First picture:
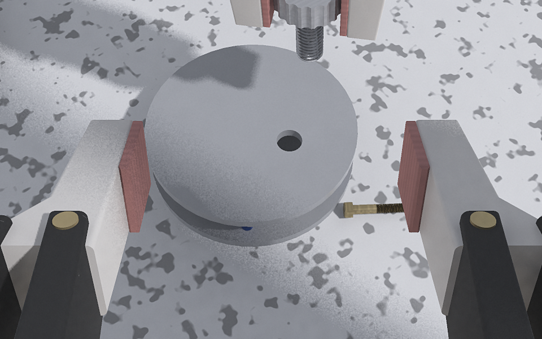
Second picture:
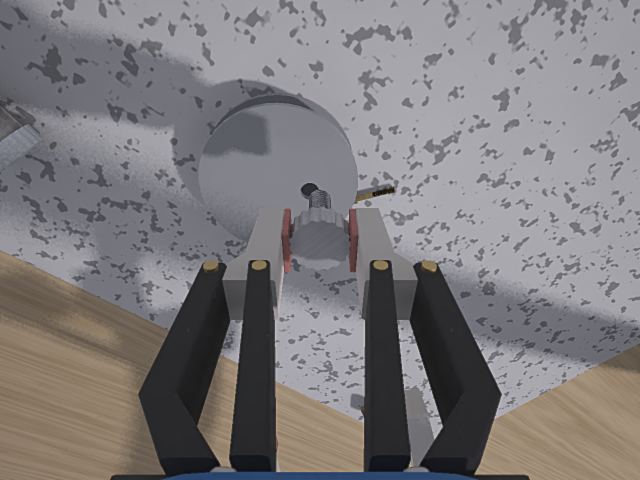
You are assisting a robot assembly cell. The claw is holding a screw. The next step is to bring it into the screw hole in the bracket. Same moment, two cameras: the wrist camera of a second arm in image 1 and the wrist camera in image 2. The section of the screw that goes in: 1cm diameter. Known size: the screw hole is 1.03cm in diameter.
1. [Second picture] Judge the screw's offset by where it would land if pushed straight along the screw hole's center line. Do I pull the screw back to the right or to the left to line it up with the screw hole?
left
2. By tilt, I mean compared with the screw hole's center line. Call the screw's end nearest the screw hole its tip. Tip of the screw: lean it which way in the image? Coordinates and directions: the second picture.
Left
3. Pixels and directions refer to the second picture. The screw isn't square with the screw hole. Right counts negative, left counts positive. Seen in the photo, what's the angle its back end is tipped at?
3°
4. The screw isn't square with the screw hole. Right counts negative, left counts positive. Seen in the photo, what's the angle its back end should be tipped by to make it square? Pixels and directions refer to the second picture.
-3°
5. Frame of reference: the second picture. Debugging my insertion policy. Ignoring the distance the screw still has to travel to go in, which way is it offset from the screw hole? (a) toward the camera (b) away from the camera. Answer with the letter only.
a
